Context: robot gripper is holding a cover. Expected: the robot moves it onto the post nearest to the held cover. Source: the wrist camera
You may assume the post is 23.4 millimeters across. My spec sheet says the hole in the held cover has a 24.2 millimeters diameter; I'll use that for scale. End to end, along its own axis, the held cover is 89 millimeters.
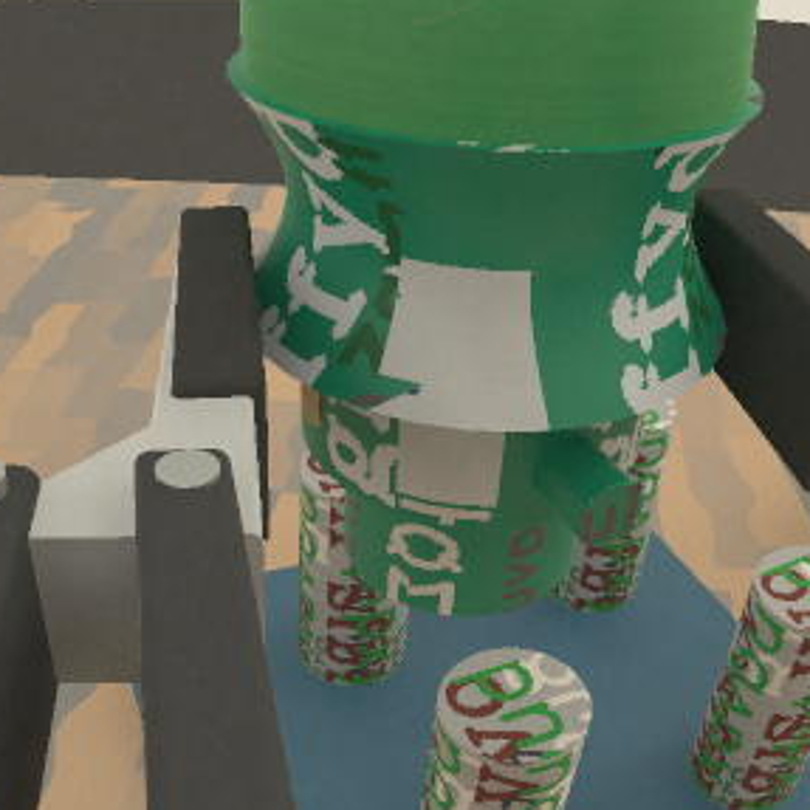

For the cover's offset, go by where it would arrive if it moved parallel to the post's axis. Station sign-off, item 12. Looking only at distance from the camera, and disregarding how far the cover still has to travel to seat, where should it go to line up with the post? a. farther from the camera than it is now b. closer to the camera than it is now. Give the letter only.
b
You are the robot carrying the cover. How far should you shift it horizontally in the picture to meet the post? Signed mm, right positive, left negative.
+11.6 mm
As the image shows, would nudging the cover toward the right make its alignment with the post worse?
No
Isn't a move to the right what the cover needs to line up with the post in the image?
Yes
